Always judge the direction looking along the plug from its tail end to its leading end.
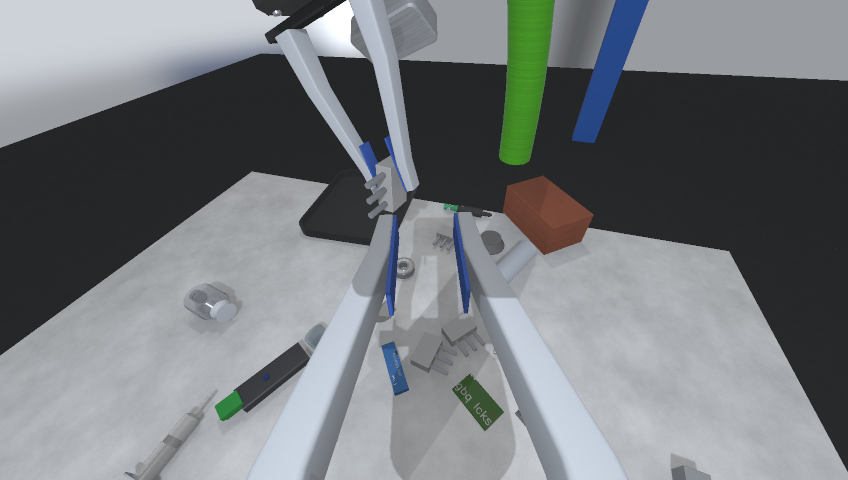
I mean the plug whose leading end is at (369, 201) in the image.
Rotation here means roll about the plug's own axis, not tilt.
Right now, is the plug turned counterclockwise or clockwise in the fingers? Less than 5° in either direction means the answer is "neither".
Counterclockwise
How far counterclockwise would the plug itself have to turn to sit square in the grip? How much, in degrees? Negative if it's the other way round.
-22
